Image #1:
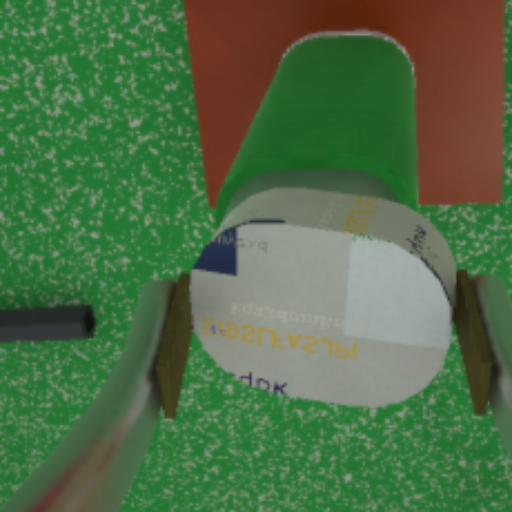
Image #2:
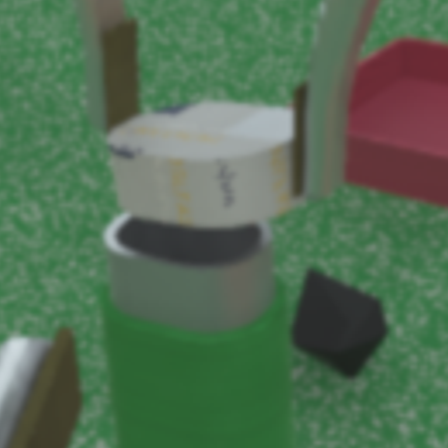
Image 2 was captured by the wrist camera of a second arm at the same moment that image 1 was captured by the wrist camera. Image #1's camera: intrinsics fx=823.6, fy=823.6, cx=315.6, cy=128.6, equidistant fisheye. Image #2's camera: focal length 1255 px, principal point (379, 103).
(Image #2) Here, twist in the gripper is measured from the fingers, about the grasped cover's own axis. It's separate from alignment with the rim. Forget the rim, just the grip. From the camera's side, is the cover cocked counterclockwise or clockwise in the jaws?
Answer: clockwise

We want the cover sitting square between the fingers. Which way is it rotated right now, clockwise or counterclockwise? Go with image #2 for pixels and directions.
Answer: Right now it's rotated clockwise, by 4°.
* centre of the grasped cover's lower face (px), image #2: (216, 193)

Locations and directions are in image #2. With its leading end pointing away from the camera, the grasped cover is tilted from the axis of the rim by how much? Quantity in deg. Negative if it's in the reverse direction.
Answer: -6

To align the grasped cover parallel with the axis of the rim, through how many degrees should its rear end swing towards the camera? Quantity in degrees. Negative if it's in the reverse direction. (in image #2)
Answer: 6
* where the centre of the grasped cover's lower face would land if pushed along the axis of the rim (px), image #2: (219, 231)

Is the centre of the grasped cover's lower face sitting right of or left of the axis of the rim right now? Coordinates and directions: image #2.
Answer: right

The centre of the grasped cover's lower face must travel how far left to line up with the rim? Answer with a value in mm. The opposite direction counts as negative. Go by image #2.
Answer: 5.9
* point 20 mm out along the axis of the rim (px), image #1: (293, 334)

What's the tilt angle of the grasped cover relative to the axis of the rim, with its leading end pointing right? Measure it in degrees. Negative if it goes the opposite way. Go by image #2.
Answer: 4

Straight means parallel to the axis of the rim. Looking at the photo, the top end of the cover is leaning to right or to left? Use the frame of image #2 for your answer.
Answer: left
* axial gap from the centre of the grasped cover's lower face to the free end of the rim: 8.4 mm
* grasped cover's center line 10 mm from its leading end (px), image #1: (320, 309)
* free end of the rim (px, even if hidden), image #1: (307, 265)
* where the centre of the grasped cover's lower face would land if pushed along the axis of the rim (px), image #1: (337, 250)
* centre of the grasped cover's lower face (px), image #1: (333, 277)
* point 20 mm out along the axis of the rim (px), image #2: (180, 139)
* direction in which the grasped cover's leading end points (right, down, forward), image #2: [0.10, 0.95, 0.30]

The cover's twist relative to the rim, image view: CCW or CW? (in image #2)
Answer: CW

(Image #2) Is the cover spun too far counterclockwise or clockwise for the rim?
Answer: Clockwise
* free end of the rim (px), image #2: (188, 233)

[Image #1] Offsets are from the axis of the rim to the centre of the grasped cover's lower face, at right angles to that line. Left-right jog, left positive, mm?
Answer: 4.5 mm

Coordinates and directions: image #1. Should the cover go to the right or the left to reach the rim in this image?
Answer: The left

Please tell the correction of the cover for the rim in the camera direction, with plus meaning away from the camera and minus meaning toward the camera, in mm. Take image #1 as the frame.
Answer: +3.9 mm
